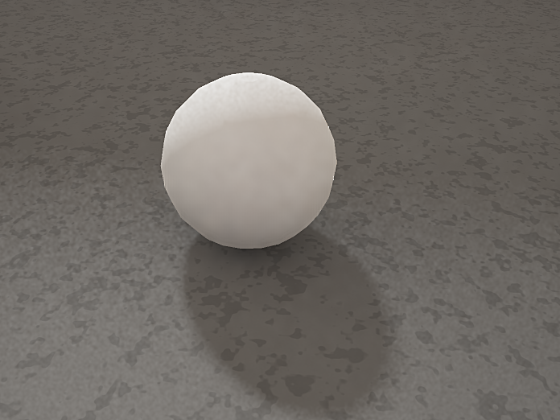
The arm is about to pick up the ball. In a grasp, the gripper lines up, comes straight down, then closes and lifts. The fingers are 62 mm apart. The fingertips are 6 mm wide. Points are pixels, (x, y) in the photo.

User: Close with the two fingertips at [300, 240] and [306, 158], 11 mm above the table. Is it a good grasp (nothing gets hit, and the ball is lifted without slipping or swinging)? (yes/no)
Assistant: no
